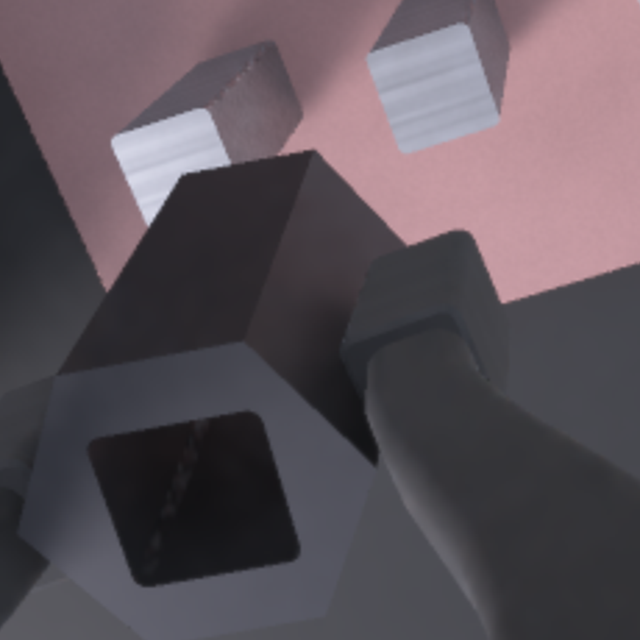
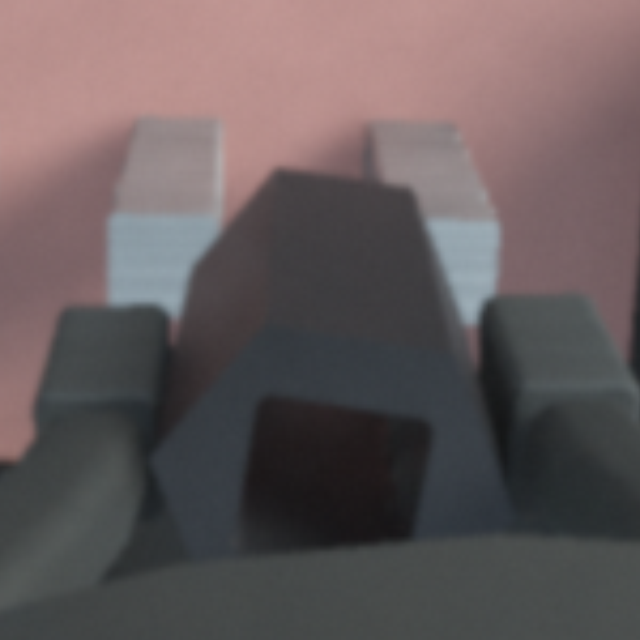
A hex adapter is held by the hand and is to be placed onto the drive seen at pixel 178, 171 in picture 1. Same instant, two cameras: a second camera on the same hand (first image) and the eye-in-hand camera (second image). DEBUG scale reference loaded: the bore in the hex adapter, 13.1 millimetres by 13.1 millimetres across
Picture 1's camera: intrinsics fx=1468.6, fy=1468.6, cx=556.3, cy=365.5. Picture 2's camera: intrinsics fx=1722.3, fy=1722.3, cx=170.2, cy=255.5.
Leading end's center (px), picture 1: [278, 268]
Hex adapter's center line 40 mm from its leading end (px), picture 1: [214, 449]
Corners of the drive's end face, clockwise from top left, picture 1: [108, 138], [206, 106], [247, 204], [151, 235]
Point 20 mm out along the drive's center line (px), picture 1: [134, 220]
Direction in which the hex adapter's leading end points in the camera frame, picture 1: [-0.04, -0.42, 0.91]
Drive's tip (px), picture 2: [441, 272]
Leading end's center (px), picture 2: [324, 289]
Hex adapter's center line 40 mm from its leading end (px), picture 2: [330, 444]
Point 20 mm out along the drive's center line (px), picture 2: [461, 336]
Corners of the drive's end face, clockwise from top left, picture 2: [389, 219], [500, 221], [492, 324], [384, 321]
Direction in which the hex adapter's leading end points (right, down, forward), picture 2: [0.07, -0.29, 0.96]
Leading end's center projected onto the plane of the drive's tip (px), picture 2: [315, 205]
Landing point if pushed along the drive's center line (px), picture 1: [318, 194]
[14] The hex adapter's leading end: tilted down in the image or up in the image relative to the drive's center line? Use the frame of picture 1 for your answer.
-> Up
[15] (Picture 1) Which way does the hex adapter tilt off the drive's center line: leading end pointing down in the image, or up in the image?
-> Up
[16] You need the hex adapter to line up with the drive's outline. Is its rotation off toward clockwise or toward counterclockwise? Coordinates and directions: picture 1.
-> It's off toward clockwise.
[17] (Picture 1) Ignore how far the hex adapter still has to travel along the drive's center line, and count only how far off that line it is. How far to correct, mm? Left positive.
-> 16.7 mm
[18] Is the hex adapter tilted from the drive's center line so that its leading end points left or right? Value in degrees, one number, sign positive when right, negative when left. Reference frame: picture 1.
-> -3
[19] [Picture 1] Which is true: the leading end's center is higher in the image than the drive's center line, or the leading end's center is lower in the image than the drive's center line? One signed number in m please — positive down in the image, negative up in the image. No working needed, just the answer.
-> 0.0029
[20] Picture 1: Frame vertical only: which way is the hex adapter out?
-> Toward the bottom
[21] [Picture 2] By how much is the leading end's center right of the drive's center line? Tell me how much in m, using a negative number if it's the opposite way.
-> -0.0126
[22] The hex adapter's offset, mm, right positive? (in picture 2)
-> -12.6 mm
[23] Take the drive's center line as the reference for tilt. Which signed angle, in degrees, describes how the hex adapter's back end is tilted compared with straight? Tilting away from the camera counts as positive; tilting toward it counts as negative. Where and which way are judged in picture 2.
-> -3°
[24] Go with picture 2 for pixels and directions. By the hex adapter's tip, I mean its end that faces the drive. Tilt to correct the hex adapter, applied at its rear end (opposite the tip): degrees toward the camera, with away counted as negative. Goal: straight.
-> -3°
